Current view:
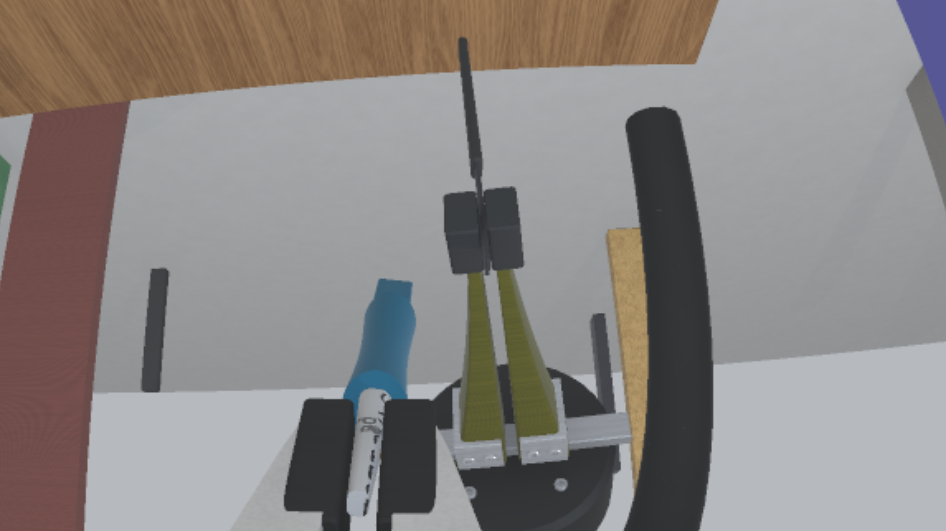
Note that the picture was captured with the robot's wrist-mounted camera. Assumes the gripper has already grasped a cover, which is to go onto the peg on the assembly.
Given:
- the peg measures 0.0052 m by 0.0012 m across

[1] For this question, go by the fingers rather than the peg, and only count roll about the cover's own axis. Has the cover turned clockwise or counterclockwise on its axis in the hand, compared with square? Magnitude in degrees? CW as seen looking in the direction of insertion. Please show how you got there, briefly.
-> Across its leading end, its midline runs from (376, 301) to (410, 305)
Square in the fingers, that would run from (376, 303) to (410, 303)
So it's rolled about 6° clockwise
=> Clockwise, 6°
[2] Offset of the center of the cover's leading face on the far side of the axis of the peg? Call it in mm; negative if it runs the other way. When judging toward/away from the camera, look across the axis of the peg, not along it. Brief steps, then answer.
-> Leading end at (393, 303), peg at (487, 268)
Gap along the axis ≈ 9.5 mm
Pushed straight on, it lands at (394, 279)
Its miss has a component of 8.3 px away from the camera
Scale that way ≈ 3.11 px/mm
Offset = 8.3 / 3.11 = 2.7 mm
=> 2.7
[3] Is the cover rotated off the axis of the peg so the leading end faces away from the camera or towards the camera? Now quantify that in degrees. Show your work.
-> Leading end at (393, 303)
50 mm back along its center line: (377, 390)
If it were straight, that would be at (386, 464)
The difference has a component of 61.4 px towards the camera
At about 3.38 px/mm, that's 61.4 / 3.38 = 18.2 mm
Its rear end leans asin(18.2 / 50) = 21° that way, so its leading end points away from the camera
=> Away, 21°
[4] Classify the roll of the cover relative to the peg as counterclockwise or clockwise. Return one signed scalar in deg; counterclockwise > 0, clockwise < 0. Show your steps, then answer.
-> Across its leading end, its midline runs from (376, 301) to (410, 305)
Matched to the peg, that would run from (376, 303) to (410, 303)
So it's rolled about 6° clockwise
=> -6
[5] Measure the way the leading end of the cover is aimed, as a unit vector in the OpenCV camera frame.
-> [0.03, -0.28, 0.96]
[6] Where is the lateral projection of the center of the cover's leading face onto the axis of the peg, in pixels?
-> (490, 292)
